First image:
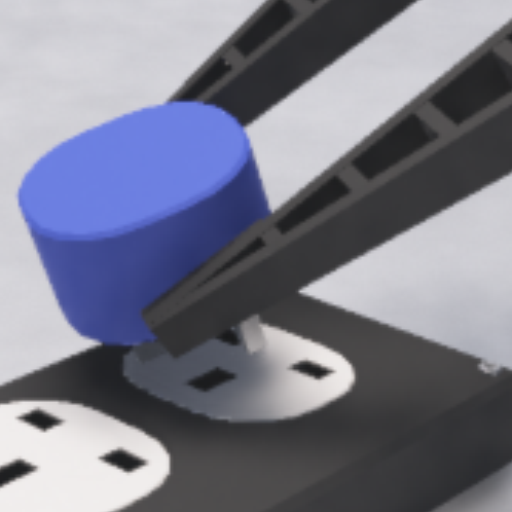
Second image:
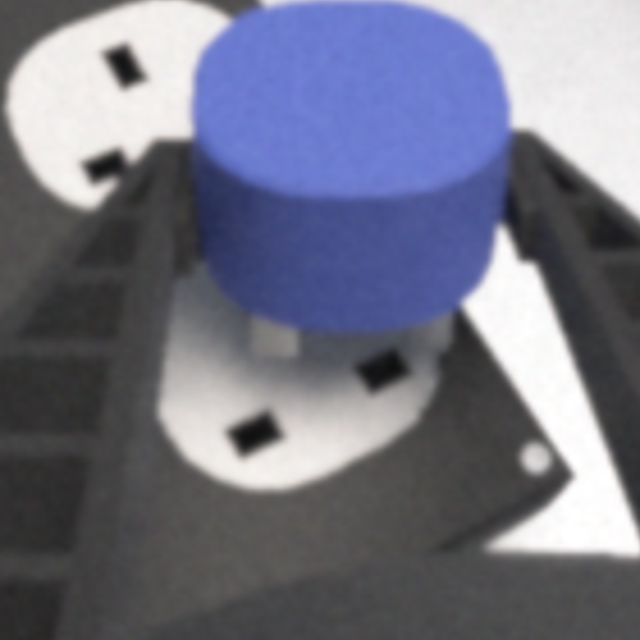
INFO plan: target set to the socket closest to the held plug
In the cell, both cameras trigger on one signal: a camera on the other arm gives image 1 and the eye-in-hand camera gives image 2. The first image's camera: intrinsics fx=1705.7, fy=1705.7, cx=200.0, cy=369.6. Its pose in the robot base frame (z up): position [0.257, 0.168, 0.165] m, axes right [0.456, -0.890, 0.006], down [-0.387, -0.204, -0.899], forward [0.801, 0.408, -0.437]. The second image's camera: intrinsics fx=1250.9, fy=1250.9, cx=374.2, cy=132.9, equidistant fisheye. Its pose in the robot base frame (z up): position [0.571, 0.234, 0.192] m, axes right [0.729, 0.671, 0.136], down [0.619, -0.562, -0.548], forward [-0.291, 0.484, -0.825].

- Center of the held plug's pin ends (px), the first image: (190, 336)
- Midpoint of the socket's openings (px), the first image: (237, 367)
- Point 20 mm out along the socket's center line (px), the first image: (239, 273)
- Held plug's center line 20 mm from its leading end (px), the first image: (162, 255)
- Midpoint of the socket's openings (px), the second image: (288, 350)
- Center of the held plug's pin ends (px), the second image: (346, 299)
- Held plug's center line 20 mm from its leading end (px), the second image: (348, 200)
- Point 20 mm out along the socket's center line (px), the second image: (300, 292)
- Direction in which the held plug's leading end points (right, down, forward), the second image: [-0.03, 0.79, 0.62]
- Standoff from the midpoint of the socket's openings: 4 mm
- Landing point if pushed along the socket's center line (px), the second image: (343, 310)
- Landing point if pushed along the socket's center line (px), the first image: (190, 354)

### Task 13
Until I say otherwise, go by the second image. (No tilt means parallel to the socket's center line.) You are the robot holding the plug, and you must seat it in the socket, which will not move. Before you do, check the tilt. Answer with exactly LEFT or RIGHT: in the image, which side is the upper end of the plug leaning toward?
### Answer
LEFT

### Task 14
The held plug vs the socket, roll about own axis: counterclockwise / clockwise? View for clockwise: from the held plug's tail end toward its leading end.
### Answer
Clockwise

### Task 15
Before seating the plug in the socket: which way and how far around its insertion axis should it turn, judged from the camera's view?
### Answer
counterclockwise 28°

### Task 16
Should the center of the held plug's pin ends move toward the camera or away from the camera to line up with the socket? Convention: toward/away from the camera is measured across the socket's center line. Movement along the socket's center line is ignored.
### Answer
Toward

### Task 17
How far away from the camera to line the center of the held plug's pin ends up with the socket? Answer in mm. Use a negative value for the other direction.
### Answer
-9

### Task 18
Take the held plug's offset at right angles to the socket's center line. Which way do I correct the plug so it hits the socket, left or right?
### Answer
left

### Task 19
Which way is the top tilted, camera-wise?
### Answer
Away from the camera.

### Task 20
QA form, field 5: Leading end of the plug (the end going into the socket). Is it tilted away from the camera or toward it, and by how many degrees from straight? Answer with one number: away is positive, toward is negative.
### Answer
-17°
